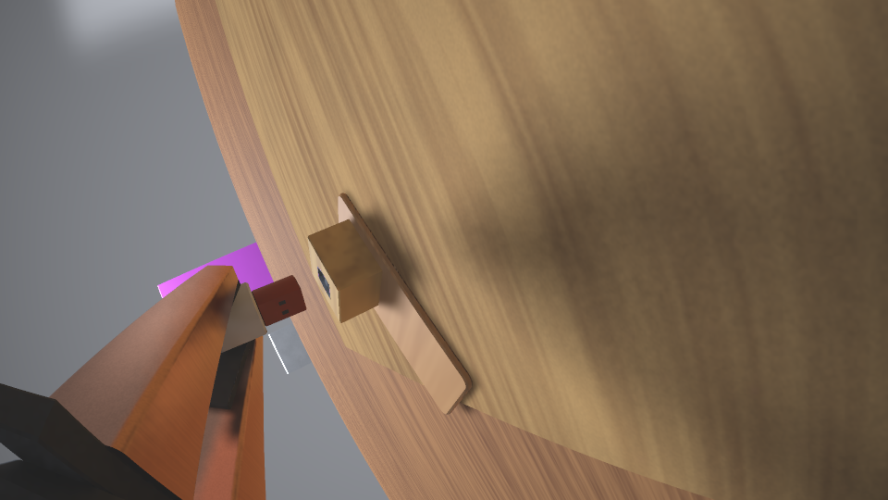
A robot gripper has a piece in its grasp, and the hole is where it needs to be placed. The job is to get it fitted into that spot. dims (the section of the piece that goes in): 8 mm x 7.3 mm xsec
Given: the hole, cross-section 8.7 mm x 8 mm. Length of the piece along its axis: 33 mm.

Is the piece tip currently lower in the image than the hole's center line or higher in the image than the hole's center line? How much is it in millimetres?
0.6 mm higher

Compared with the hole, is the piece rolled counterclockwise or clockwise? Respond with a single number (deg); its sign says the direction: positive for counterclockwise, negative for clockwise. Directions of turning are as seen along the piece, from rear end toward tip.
17

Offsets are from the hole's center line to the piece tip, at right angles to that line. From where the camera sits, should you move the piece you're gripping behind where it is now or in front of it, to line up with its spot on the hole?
Behind

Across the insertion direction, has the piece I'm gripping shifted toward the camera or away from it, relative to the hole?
It has shifted toward the camera.

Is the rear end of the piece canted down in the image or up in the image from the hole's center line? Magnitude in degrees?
2° up

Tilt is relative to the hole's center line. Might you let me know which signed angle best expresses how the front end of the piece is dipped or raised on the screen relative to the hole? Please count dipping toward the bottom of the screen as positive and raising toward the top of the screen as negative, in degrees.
+2°

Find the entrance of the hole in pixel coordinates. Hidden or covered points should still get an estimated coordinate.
[323, 281]

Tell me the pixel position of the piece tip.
[299, 290]

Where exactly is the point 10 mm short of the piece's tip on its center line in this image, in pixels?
[264, 304]

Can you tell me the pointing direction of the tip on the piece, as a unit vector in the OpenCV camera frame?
[0.84, -0.35, 0.41]

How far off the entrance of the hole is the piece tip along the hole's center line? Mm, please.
11.1 mm

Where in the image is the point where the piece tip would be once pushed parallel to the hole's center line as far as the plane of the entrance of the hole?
[336, 273]

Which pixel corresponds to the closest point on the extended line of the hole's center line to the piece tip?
[292, 295]
